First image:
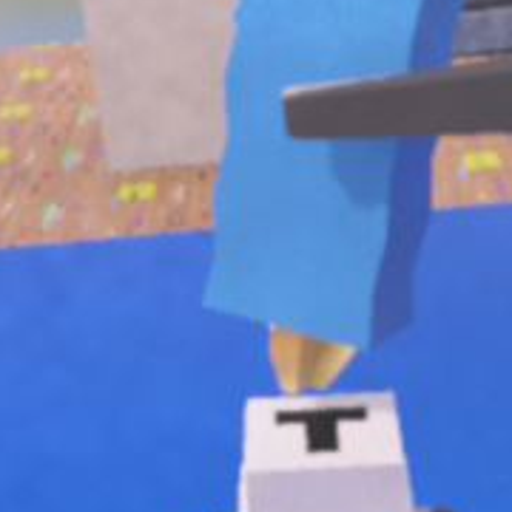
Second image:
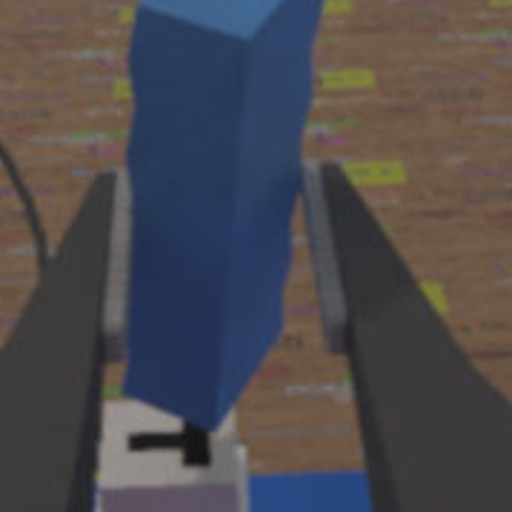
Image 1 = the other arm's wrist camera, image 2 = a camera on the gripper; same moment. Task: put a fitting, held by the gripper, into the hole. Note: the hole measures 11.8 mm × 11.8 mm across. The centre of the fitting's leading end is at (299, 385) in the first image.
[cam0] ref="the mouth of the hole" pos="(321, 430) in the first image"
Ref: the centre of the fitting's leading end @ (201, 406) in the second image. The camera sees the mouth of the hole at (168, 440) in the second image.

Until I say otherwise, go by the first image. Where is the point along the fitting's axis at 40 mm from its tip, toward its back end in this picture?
(343, 55)

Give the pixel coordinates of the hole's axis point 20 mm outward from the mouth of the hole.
(313, 278)

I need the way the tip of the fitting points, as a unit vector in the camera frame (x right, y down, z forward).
[-0.13, 0.88, 0.46]

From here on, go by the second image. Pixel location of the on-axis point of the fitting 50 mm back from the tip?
(222, 122)

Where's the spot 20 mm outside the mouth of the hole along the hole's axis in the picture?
(161, 323)

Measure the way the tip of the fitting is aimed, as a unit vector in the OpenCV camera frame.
[-0.04, 0.75, 0.66]

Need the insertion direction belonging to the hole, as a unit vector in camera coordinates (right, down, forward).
[0.04, 0.86, 0.51]

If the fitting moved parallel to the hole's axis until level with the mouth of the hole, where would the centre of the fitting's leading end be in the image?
(202, 428)

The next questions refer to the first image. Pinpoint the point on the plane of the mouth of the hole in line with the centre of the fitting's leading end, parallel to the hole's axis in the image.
(300, 413)

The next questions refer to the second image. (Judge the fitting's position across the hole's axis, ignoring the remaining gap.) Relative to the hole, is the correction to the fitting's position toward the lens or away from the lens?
Toward the lens

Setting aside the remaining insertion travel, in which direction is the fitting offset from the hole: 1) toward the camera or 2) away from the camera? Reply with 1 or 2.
2

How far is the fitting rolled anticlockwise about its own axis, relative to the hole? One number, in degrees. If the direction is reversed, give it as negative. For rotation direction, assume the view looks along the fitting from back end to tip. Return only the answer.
-27

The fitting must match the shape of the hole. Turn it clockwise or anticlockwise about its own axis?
Anticlockwise

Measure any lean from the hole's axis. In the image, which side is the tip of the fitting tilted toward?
Left

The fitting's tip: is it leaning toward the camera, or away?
away

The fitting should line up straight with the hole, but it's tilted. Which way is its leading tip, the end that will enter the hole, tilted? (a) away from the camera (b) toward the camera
a
